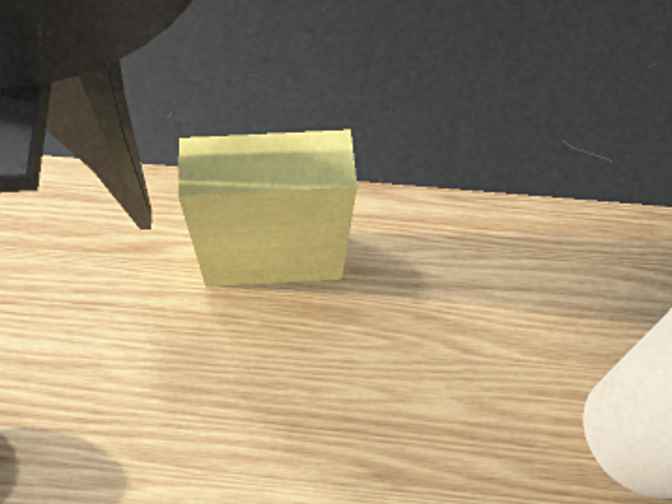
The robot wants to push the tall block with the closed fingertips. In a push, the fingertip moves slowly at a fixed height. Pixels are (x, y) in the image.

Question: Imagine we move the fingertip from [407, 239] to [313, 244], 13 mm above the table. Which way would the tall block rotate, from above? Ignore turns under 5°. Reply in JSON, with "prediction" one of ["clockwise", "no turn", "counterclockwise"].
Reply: {"prediction": "no turn"}
